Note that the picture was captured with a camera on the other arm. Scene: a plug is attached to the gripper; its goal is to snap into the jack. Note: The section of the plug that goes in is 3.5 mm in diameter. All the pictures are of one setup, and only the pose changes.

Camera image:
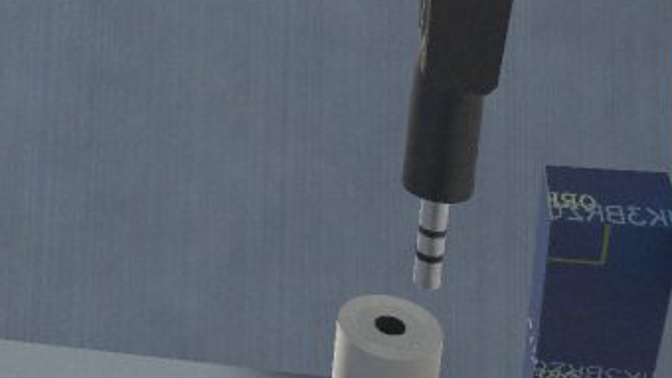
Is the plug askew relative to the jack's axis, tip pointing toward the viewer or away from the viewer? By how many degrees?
0 deg

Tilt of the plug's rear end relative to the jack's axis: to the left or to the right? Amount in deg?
0 deg

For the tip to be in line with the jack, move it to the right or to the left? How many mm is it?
Left, 4.0 mm

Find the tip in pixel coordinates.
(426, 285)

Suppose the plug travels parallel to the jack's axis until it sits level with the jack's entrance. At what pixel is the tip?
(420, 331)

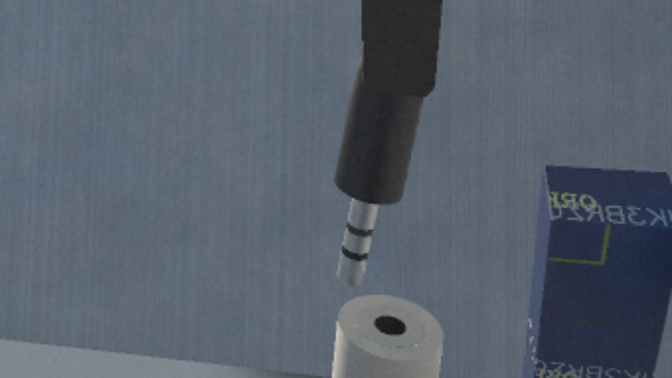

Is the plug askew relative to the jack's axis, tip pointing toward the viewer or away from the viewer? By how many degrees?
Away, 1 deg

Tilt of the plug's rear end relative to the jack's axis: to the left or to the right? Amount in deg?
Right, 5 deg

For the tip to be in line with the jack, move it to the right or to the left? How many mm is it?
Right, 6.0 mm

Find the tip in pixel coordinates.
(349, 280)

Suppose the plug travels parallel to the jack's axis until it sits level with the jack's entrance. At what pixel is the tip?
(345, 318)
